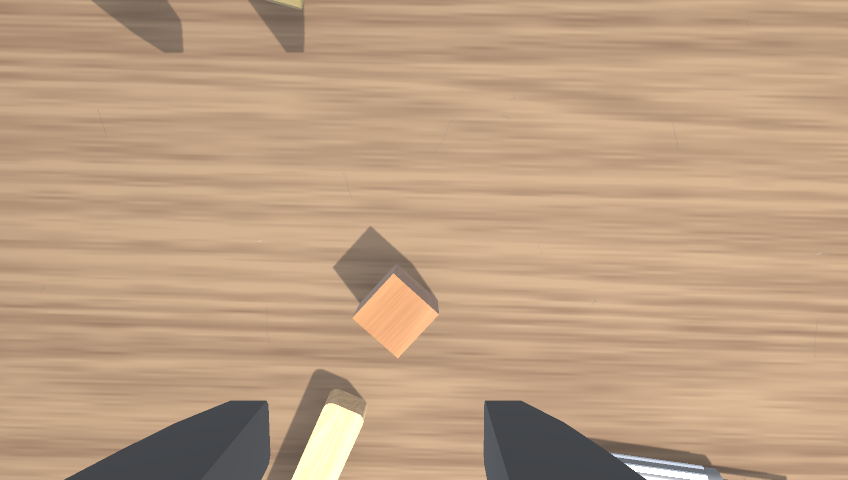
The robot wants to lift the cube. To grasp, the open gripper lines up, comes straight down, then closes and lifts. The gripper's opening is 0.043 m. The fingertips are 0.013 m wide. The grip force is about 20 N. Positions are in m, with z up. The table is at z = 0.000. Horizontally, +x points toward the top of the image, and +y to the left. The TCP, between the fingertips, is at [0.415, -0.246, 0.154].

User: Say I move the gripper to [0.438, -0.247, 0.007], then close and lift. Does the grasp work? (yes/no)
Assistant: no

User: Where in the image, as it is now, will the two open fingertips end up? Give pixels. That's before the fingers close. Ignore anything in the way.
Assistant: [361, 234] and [452, 234]

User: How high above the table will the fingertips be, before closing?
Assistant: 0.007 m

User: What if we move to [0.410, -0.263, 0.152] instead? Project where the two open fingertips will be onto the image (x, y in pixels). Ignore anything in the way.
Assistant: [356, 448] and [565, 448]

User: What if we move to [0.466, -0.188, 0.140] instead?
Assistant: [9, 173] and [207, 173]

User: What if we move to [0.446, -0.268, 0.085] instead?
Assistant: [397, 235] and [530, 235]
